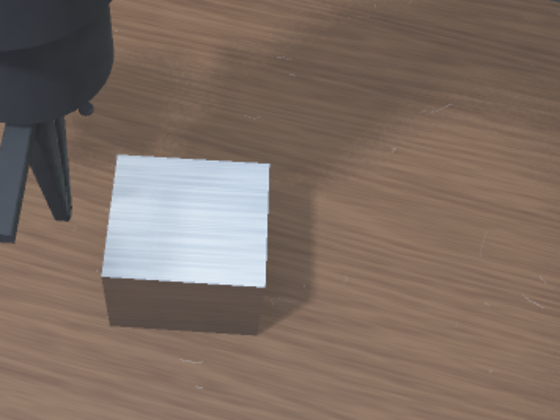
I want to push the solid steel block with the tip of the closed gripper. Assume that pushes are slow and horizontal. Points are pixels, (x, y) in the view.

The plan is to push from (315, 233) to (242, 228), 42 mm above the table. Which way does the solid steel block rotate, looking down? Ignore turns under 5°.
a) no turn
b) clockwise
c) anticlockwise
a

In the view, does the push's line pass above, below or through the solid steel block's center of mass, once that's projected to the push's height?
Through it

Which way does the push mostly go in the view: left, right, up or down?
left
